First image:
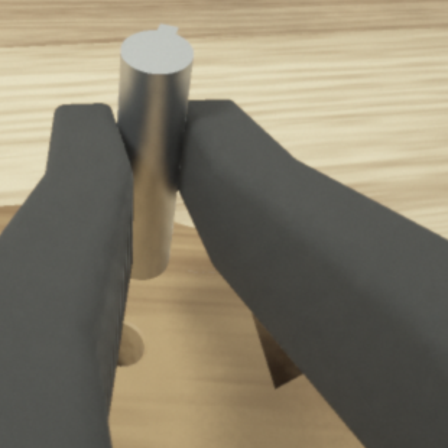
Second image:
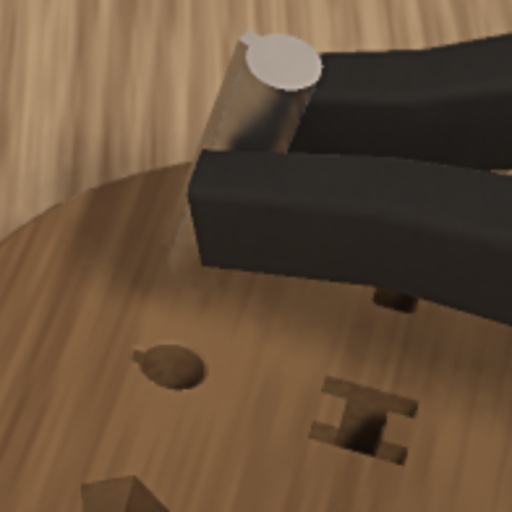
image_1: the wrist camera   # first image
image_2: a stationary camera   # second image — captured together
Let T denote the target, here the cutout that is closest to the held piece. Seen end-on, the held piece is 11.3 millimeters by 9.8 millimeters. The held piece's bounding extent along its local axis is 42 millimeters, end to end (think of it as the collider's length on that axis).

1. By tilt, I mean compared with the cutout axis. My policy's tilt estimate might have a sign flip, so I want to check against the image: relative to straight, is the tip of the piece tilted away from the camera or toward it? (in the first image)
The tip is tilted away from the camera.

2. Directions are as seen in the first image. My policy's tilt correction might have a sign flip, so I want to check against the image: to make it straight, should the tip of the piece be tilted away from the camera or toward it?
The tip should be tilted toward the camera.

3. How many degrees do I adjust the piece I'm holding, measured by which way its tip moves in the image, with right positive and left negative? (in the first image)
-6°

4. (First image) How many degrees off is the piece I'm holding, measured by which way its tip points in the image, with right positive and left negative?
6°

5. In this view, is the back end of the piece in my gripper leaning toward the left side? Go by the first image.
Yes

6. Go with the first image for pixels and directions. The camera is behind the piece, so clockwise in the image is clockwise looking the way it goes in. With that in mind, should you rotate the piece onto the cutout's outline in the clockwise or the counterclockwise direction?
Rotate it in the counterclockwise direction.

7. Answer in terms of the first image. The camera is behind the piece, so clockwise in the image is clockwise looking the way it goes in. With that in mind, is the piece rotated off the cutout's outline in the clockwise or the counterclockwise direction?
It's rotated off in the clockwise direction.

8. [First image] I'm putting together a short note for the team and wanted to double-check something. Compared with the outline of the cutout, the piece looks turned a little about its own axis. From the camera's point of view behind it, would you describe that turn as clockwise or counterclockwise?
Clockwise
